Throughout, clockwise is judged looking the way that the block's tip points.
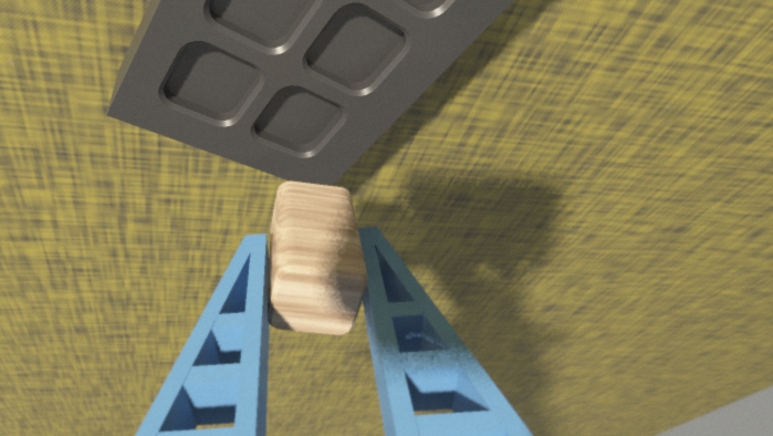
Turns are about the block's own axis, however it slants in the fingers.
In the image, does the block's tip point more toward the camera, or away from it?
Away
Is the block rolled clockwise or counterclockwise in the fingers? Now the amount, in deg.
Clockwise, 13°
